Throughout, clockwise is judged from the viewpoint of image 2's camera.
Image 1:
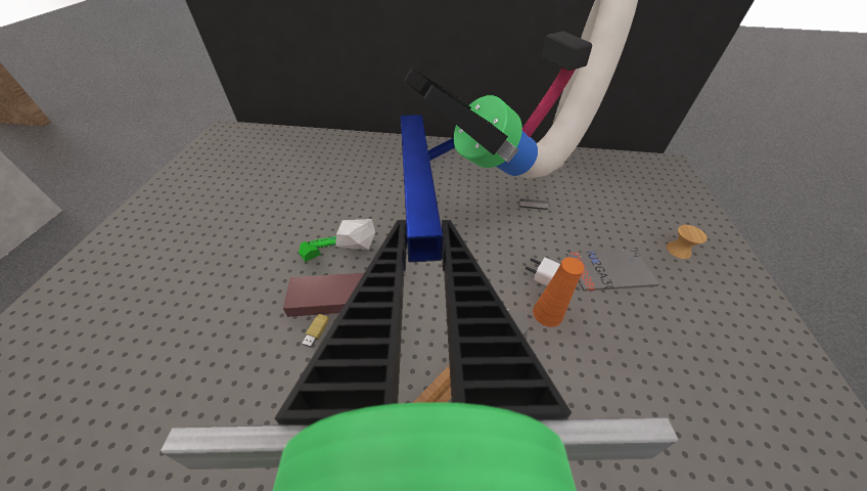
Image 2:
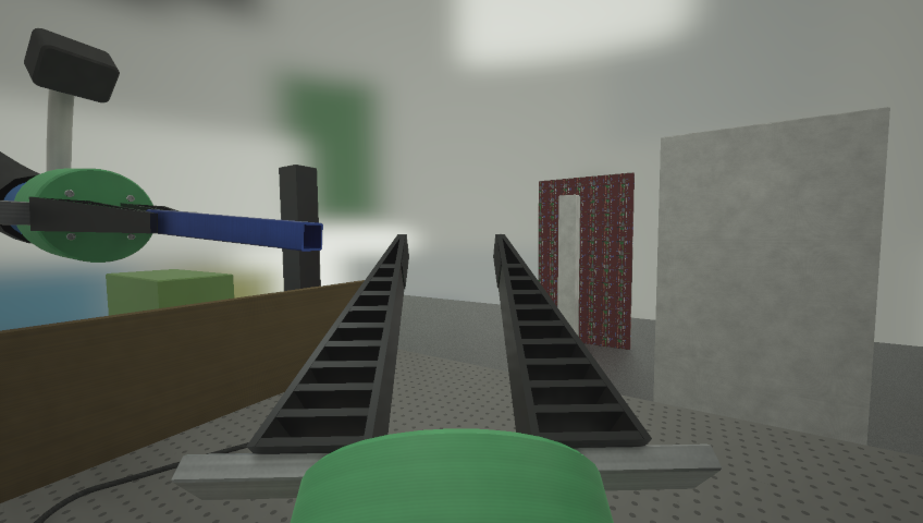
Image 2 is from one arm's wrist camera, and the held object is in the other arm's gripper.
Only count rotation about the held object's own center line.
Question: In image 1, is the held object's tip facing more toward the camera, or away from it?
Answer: Away

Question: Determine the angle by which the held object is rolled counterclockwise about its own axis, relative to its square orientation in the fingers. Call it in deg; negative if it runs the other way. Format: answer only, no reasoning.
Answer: 0.0
